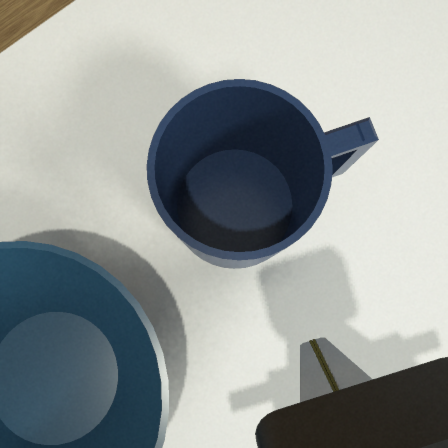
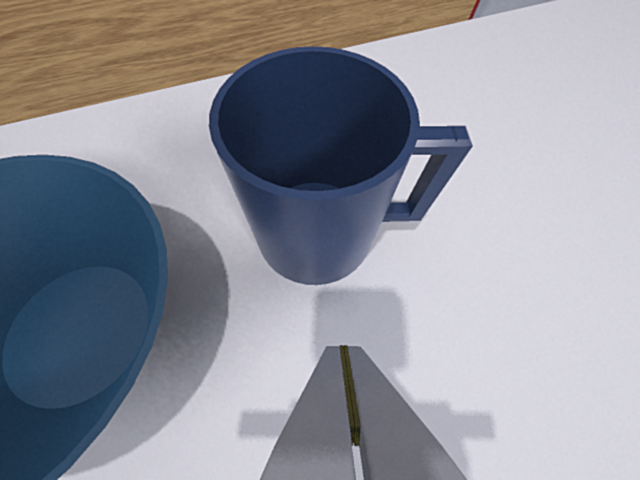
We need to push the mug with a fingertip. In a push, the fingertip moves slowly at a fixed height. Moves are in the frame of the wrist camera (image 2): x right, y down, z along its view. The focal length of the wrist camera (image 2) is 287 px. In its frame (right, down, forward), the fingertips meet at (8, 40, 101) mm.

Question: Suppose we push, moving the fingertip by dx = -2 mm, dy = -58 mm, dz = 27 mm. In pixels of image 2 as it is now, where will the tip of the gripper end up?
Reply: (333, 198)

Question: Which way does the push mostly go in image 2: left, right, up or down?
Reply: up

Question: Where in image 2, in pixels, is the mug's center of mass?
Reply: (325, 194)

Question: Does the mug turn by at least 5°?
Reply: No.
